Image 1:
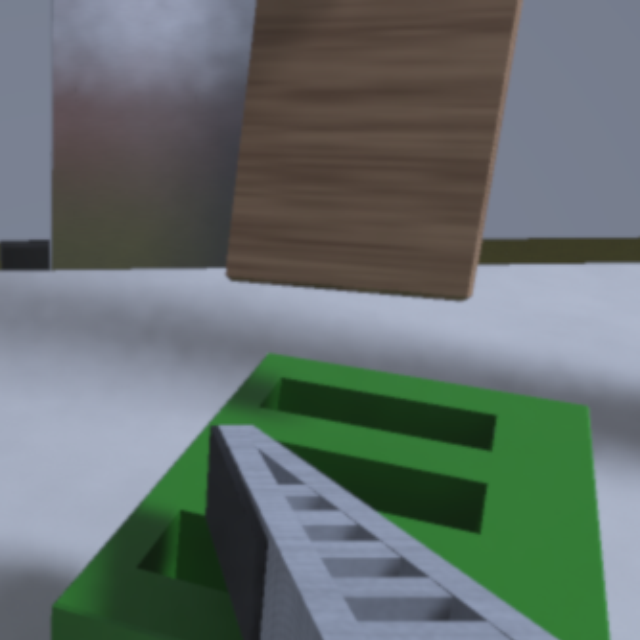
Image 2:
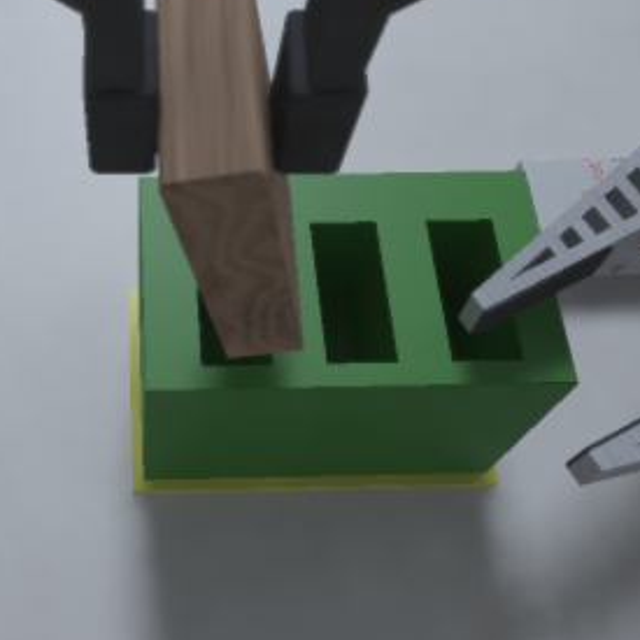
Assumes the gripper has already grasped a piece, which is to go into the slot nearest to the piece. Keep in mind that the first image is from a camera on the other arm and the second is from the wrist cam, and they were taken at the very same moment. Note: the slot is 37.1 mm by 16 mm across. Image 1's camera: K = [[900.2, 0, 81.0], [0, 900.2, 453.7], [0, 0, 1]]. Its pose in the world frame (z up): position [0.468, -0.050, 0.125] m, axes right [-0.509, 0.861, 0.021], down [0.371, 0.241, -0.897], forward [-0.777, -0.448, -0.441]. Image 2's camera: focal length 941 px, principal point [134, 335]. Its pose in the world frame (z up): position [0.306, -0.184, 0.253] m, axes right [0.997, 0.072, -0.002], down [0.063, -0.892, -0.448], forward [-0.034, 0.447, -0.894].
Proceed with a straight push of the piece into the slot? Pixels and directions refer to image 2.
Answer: Not yet. Swing the piece's tail end 12.8° to the right and 6.2° further from the camera, pivoting on its tip. Move the piece 5.4 mm to the left and 6.3 mm further from the camera. Then guide it straight in.
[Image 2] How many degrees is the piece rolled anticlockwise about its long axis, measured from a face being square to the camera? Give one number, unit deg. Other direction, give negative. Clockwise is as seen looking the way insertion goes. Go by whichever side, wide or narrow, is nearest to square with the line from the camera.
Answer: -10.1
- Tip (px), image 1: [347, 291]
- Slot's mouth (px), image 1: [377, 411]
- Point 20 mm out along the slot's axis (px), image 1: [398, 296]
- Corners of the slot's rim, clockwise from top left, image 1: [281, 377], [497, 415], [492, 451], [258, 407]
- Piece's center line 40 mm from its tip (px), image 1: [385, 21]
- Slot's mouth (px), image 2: [231, 292]
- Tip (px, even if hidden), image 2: [260, 274]
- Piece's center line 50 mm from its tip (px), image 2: [222, 133]
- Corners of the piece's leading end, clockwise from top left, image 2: [224, 206], [287, 197], [300, 348], [232, 355]
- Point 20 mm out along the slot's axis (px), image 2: [240, 245]
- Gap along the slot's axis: 20.7 mm
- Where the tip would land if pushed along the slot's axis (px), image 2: [249, 320]
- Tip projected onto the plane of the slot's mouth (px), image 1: [328, 410]
